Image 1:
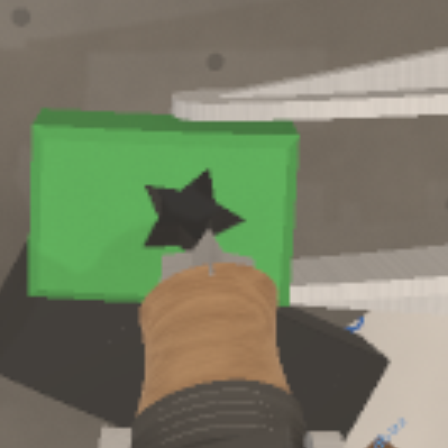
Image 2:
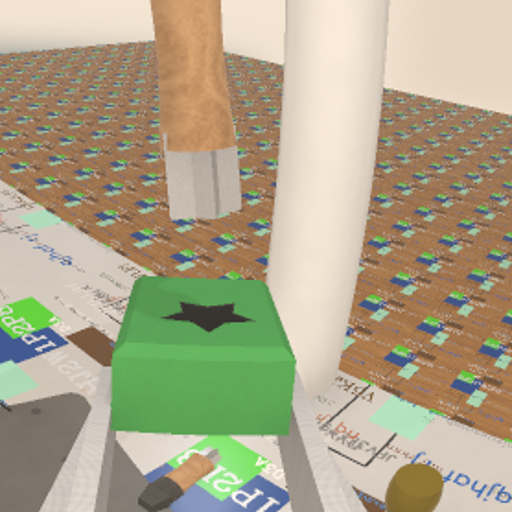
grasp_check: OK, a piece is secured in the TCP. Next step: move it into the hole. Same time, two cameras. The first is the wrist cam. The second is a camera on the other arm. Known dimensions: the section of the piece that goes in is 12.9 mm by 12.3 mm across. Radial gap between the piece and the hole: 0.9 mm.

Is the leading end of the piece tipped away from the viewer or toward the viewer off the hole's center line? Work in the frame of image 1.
toward

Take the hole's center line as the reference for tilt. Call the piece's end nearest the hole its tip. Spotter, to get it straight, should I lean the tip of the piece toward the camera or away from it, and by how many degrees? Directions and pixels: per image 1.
Away from the camera, 7°

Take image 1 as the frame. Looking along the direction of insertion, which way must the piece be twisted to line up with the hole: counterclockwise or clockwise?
clockwise

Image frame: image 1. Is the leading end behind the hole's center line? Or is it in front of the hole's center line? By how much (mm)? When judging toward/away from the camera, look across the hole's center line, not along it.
behind, 2 mm

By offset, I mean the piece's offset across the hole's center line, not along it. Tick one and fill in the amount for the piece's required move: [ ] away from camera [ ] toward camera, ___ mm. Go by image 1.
Toward camera, 2 mm

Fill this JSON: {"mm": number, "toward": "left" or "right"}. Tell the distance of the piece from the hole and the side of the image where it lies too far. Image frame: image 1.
{"mm": 2, "toward": "right"}

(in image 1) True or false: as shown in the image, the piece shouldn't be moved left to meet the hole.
False
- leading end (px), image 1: [206, 269]
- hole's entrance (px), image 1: [189, 218]
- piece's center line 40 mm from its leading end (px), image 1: [213, 417]
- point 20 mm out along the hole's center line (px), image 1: [190, 256]
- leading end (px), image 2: [202, 213]
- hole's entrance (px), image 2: [207, 315]
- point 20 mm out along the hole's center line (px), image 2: [213, 209]
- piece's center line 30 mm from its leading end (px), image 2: [188, 40]
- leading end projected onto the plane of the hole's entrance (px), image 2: [197, 319]
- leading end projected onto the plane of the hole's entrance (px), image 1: [203, 230]

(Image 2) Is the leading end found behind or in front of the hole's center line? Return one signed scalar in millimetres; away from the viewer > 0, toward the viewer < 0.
-2

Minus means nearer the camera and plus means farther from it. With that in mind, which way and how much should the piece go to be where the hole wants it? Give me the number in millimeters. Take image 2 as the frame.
+2 mm
